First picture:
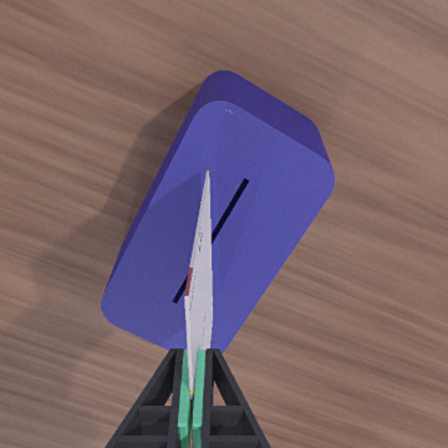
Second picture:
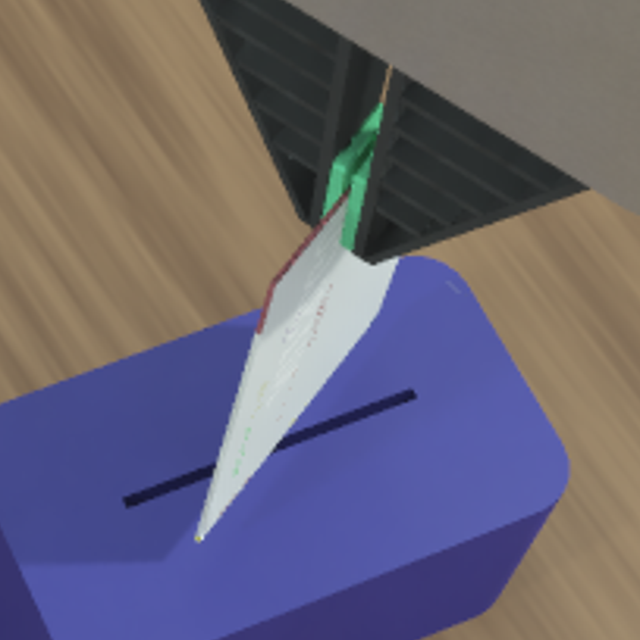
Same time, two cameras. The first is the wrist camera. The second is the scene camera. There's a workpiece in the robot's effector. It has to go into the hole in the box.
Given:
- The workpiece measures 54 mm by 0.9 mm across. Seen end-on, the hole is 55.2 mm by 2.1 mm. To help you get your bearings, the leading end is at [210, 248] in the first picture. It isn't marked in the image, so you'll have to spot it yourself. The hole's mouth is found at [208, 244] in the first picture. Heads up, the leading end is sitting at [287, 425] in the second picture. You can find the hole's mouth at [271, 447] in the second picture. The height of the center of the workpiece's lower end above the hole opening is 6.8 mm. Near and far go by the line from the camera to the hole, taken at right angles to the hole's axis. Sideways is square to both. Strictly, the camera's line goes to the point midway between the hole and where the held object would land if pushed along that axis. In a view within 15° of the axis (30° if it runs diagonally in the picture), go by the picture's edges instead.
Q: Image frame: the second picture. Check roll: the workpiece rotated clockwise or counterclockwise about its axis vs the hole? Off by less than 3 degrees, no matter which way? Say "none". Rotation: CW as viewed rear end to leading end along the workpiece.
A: Counterclockwise
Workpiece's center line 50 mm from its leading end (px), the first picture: [201, 320]
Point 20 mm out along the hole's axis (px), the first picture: [205, 270]
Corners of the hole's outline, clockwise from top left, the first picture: [243, 178], [249, 181], [177, 303], [172, 301]
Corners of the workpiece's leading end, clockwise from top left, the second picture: [367, 319], [372, 322], [203, 537], [199, 534]
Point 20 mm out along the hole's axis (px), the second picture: [288, 396]
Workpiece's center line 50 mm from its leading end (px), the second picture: [337, 279]
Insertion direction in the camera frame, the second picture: [-0.01, 0.49, 0.87]
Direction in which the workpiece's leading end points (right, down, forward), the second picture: [-0.02, 0.51, 0.86]
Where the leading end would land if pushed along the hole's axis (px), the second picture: [281, 442]
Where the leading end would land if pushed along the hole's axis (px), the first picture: [210, 240]
